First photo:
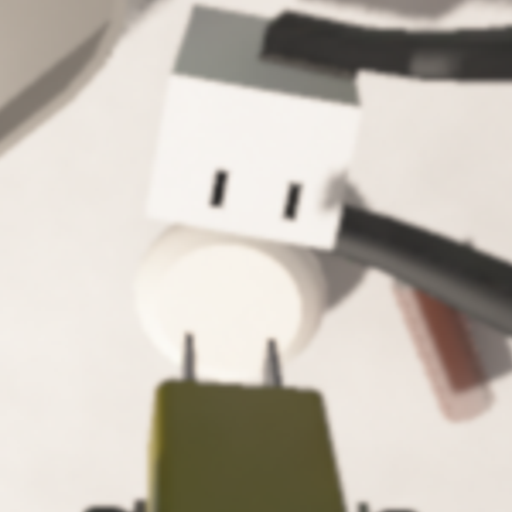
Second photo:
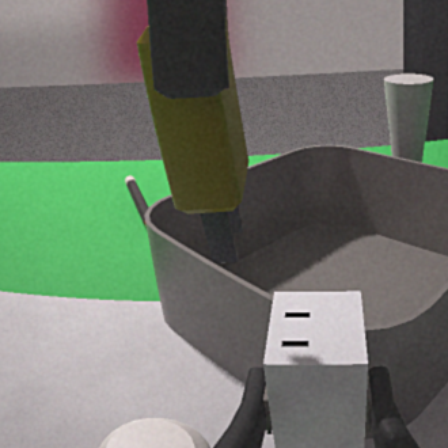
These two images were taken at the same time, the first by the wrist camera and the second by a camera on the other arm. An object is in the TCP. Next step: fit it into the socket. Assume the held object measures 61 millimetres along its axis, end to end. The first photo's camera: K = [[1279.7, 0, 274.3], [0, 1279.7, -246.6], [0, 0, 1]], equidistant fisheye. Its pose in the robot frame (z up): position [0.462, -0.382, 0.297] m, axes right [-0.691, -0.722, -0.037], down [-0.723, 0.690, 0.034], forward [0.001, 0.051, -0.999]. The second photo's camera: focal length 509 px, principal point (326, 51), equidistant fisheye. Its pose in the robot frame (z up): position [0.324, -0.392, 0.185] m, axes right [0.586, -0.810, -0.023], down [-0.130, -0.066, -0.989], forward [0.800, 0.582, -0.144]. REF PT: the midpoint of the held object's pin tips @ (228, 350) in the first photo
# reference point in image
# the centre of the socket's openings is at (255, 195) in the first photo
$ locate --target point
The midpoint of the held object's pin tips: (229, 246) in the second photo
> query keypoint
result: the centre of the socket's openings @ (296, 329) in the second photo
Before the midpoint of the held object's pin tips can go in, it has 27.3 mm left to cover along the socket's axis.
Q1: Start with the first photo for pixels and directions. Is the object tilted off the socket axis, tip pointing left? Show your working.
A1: Tip at (228, 350)
30 mm back along its center line: (239, 470)
If it were straight, that would be at (218, 453)
The difference has a component of 22.6 px right
At about 7.5 px/mm, that's 22.6 / 7.5 = 3.0 mm
Its back end leans asin(3.0 / 30) = 6° that way, so its tip points left
Final answer: yes
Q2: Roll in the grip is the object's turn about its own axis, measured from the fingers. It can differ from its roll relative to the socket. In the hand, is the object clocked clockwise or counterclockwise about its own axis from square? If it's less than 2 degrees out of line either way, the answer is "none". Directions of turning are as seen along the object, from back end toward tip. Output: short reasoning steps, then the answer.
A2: Across its tip, its midline runs from (182, 346) to (273, 353)
Square in the fingers, that would run from (182, 351) to (274, 348)
So it's rolled about 8° clockwise
Final answer: clockwise
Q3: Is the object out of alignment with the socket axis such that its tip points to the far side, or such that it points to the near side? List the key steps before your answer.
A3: If it were straight, the object would be seen about 29° from end-on
It's seen about 34° from end-on
Its back end leans 34 - 29 = 5° to the far side, so its tip points to the near side
Final answer: near side
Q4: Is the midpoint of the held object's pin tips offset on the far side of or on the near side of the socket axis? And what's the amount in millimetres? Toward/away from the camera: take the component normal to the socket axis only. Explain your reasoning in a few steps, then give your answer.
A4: The first photo: tip at (228, 350), socket at (255, 195)
The second photo: tip at (229, 246), socket at (296, 329)
Let g be the gap along the axis, d the offset away from the first photo's camera, and s the offset to the right in the first photo
s ≈ -2.4 mm
In the first photo it looks 25.0 mm out along the axis: 0.37 g + 0.93 d + 0.01 s = 25.0
In the second photo it looks 22.1 mm out along the axis: 0.76 g - 0.01 d - 0.66 s = 22.1
Solving: g = 27.2 mm, d = 16.1 mm
Final answer: 16.1 mm to the far side
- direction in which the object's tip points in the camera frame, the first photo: [-0.08, -0.13, 0.99]
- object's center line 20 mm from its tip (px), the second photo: (213, 181)
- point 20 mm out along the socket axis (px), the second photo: (292, 272)
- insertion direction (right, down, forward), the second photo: [0.02, 0.99, 0.17]
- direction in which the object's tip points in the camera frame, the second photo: [0.10, 0.96, 0.28]
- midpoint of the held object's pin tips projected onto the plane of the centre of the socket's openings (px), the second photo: (239, 325)
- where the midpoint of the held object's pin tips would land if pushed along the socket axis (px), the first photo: (235, 277)
